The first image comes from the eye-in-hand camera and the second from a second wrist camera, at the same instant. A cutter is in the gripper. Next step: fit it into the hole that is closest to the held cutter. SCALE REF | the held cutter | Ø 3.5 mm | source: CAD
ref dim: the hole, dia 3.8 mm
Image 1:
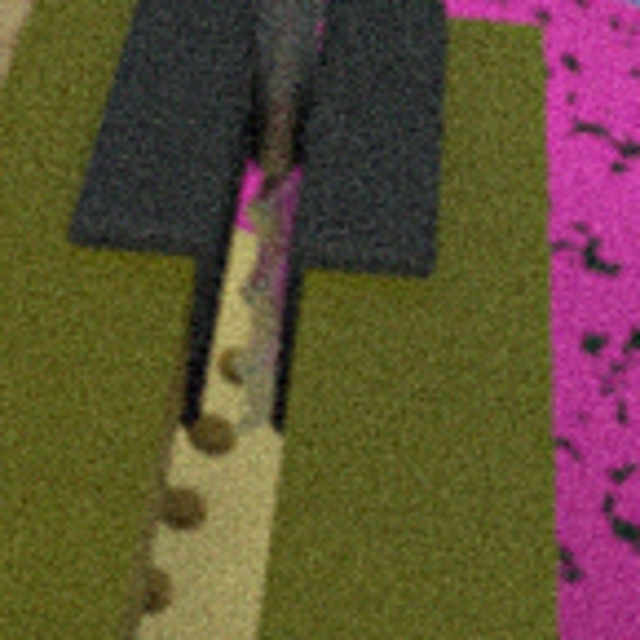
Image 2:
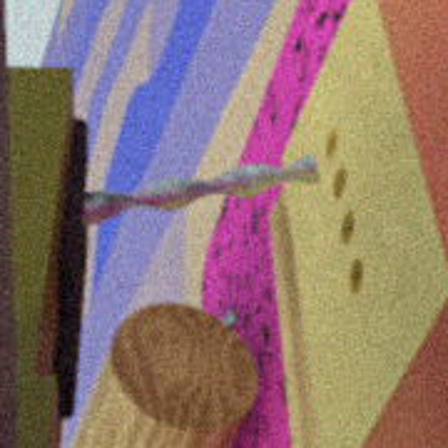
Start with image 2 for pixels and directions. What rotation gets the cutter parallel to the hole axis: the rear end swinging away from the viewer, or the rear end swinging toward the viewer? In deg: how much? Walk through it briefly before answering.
If it were straight, the cutter would be seen about 72° from end-on
It's seen about 67° from end-on
Its rear end leans 72 - 67 = 5° toward the viewer, so its leading end points away from the viewer
So: 5° away
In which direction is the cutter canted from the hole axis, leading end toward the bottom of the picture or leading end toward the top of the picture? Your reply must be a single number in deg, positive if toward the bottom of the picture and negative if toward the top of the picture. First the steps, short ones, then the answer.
Leading end at (315, 169)
20 mm back along its center line: (145, 198)
If it were straight, that would be at (144, 134)
The difference has a component of 62.5 px toward the bottom of the picture
At about 9.4 px/mm, that's 62.5 / 9.4 = 6.6 mm
Its rear end leans asin(6.6 / 20) = 19° that way, so its leading end points toward the top of the picture
So: -19
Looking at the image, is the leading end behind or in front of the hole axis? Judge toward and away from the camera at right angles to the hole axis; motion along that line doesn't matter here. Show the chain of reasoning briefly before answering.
Image 2: leading end at (315, 169), hole at (339, 183)
Image 1: leading end at (254, 418), hole at (211, 434)
Let g be the gap along the axis, d the offset away from image 2's camera, and s the offset downward in image 2
s ≈ -1.0 mm
In image 2 it looks 2.9 mm out along the axis: 0.95 g + 0.33 d = 2.9
In image 1 it looks 2.2 mm across the axis (right is positive): -0.67 d - 0.75 s = 2.2
Solving: g = 3.8 mm, d = -2.2 mm
So: in front
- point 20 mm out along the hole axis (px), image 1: (307, 222)
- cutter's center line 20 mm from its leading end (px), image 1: (269, 250)
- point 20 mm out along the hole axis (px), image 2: (171, 149)
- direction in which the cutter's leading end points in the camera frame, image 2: [0.94, -0.09, 0.32]
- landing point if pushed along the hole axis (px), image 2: (347, 175)
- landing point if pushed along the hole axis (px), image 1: (236, 457)
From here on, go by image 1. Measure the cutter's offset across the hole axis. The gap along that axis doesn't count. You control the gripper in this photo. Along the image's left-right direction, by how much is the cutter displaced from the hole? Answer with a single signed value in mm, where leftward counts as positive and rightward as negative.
-2.2 mm
